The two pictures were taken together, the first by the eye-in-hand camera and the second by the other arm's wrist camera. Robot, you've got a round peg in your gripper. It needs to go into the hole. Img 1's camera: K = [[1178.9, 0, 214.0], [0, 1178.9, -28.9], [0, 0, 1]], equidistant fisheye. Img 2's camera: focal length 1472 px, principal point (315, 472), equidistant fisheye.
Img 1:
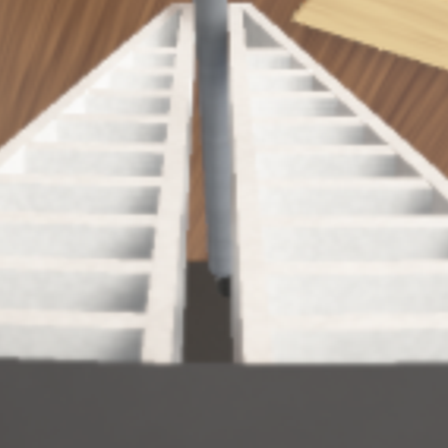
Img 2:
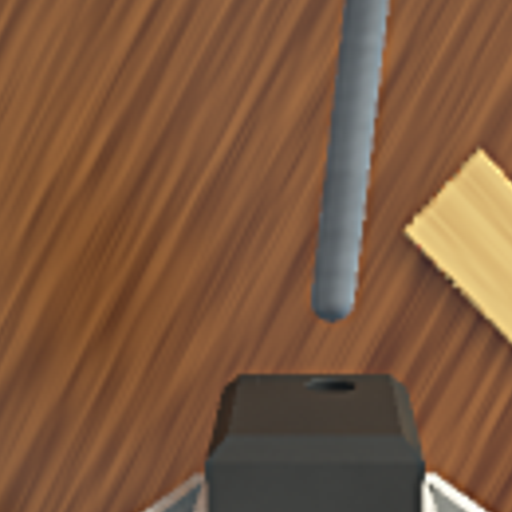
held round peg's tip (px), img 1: (223, 272)
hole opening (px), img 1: (231, 283)
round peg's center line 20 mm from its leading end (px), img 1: (218, 174)
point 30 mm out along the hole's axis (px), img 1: (200, 157)
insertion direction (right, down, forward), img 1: [0.15, 0.77, 0.62]
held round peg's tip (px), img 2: (329, 321)
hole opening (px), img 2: (330, 385)
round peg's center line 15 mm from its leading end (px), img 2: (346, 171)
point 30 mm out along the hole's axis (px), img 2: (331, 92)
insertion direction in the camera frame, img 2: [0.00, 0.95, 0.31]
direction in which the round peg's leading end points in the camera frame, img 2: [-0.11, 0.98, 0.19]
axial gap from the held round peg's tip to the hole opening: 7.4 mm
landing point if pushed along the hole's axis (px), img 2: (329, 394)
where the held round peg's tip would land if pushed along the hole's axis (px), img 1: (230, 300)
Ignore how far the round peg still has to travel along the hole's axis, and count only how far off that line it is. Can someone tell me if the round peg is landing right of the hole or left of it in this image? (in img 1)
It's landing left of it.
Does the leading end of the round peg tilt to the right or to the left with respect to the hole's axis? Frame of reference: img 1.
left
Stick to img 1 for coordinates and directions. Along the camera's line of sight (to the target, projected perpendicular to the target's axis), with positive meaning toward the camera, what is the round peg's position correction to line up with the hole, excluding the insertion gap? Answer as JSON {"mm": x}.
{"mm": -3.3}
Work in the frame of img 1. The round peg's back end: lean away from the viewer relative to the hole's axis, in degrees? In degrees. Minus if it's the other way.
5
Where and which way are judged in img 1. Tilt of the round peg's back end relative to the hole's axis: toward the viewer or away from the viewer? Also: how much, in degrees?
5° away
